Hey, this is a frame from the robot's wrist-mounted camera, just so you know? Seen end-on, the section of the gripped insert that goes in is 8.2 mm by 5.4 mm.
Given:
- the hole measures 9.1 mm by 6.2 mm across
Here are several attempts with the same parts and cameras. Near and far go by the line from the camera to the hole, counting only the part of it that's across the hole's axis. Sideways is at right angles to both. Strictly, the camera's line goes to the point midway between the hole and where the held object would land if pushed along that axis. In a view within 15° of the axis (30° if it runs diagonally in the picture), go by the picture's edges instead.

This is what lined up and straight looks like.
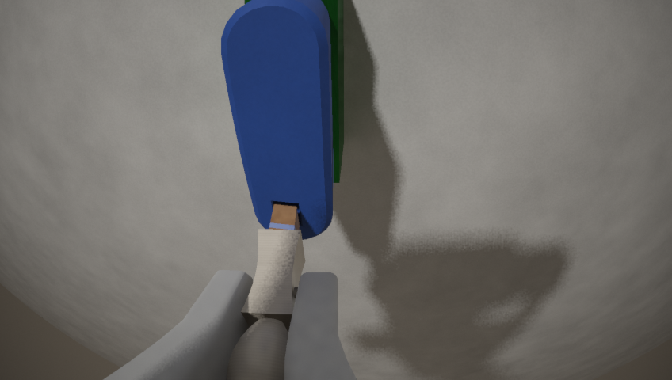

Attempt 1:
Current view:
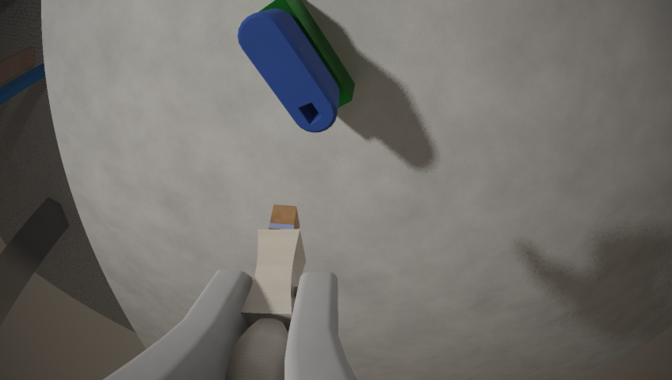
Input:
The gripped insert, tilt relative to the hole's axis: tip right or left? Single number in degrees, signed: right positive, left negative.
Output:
-4
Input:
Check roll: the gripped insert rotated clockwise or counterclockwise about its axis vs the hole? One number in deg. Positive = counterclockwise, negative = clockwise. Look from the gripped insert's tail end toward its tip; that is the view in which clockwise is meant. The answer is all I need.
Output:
-29
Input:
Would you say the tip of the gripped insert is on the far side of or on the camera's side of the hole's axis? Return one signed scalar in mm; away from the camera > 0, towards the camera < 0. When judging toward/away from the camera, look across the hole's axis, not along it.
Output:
-1.8
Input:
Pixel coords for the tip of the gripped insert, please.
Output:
(287, 215)
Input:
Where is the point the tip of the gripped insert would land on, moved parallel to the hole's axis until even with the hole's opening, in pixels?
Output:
(316, 110)

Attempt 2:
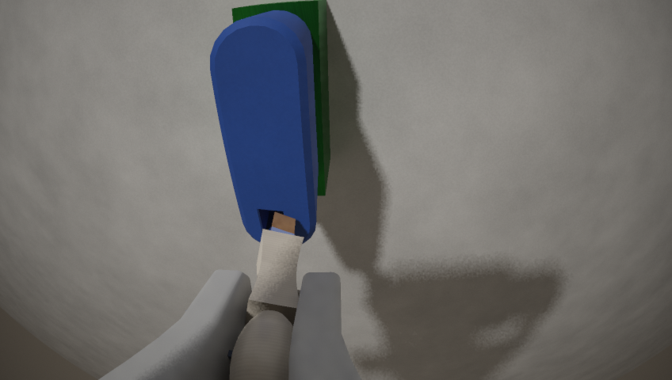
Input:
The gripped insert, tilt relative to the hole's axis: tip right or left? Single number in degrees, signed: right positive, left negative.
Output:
0
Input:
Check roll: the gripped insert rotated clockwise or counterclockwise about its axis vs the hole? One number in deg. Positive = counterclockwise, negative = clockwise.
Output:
-17
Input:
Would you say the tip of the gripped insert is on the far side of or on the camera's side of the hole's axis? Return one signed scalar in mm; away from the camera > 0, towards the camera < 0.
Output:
-0.7
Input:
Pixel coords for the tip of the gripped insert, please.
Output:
(282, 226)
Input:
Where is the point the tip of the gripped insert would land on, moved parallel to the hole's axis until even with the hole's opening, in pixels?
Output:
(283, 223)

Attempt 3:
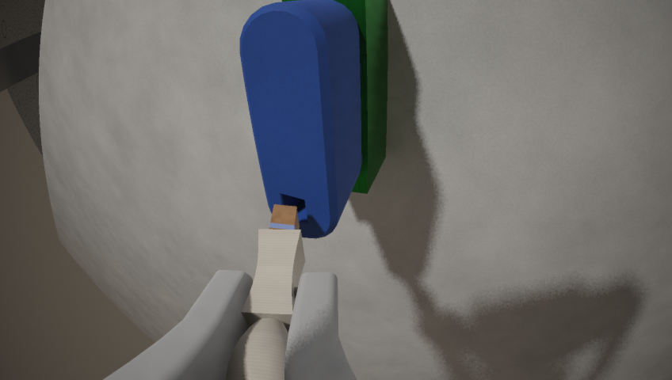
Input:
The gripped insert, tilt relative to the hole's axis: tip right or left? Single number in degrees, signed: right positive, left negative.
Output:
-17
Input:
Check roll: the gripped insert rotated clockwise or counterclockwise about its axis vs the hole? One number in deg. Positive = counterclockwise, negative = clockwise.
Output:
-3
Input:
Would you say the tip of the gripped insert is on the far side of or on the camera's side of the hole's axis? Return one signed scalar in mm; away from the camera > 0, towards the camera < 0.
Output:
-1.1
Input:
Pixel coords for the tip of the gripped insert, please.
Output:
(287, 215)
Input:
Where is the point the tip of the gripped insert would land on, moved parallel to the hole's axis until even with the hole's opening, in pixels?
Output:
(293, 206)

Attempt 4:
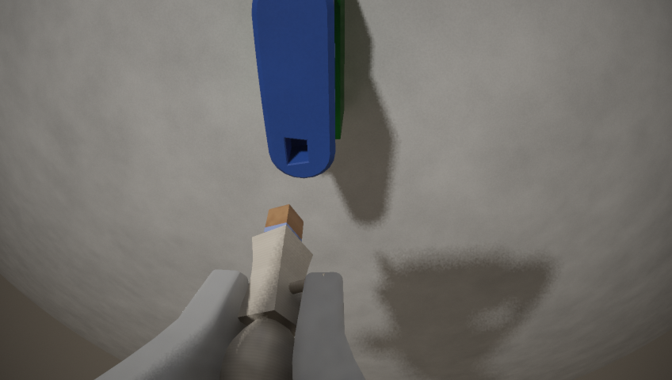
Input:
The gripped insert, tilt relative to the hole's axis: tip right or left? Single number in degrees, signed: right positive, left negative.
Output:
0
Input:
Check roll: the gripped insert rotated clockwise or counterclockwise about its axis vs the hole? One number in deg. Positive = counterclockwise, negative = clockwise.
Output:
27
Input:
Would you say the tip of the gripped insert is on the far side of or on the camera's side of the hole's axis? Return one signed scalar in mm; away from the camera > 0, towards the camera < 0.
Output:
4.6
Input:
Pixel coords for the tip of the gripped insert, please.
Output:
(287, 215)
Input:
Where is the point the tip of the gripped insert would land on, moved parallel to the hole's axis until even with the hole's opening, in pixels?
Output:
(295, 164)

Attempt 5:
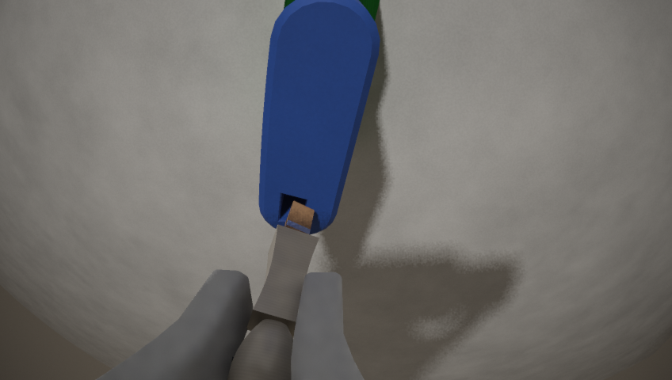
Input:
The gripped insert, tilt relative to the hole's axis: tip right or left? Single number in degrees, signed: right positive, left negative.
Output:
6
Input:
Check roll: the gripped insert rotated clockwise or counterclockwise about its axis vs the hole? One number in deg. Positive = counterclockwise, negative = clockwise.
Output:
-10
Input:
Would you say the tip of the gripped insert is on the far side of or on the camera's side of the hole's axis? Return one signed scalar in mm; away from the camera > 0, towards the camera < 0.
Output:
0.2
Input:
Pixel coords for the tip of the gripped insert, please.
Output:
(300, 214)
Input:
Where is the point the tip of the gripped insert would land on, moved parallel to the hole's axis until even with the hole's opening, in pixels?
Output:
(300, 211)

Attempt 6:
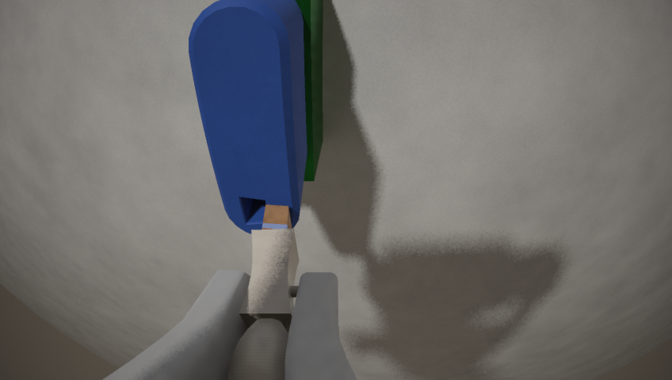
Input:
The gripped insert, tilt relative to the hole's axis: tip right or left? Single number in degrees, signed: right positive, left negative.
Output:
-3
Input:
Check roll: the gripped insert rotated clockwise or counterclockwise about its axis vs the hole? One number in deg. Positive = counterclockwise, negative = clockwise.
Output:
2
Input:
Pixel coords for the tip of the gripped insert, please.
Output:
(279, 215)
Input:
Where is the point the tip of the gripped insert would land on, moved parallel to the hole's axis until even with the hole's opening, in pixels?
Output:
(279, 213)

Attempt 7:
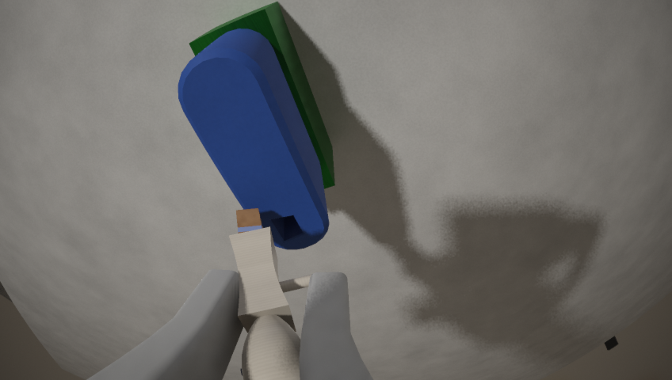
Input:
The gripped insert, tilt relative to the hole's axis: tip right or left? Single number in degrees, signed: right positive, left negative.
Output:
-11
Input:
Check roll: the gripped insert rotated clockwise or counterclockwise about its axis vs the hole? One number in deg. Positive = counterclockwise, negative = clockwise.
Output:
-16
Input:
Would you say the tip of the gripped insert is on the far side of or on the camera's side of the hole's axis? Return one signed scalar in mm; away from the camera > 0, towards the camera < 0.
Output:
-5.7
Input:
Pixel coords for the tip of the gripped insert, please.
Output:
(249, 219)
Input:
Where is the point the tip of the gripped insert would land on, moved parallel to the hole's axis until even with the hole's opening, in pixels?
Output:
(251, 210)
